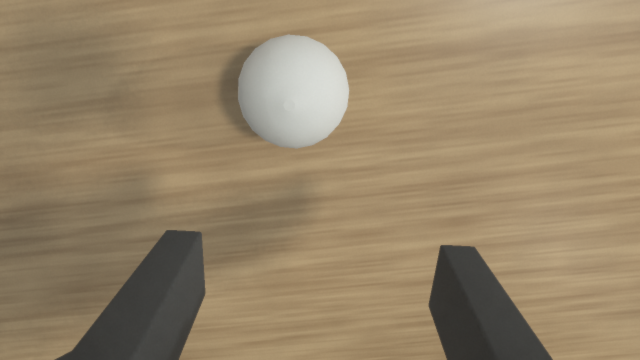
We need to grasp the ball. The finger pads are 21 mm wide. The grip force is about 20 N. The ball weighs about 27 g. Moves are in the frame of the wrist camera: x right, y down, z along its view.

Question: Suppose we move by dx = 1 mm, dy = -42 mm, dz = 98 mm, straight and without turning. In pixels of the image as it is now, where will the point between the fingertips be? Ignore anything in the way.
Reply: (321, 147)

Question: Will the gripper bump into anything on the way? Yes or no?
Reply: Yes

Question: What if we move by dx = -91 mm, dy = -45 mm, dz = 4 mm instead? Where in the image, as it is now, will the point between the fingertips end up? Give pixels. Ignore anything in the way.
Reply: (4, 112)

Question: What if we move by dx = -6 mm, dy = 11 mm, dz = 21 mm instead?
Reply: (302, 290)

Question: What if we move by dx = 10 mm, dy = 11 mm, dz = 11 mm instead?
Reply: (351, 300)

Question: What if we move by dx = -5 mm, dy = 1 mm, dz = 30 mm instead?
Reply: (304, 256)

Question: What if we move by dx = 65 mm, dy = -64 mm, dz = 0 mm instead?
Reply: (555, 40)

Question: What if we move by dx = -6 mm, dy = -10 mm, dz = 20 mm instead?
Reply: (299, 227)

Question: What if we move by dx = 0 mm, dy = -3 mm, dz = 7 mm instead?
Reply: (319, 254)

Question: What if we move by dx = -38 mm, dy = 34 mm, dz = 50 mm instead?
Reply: (224, 328)
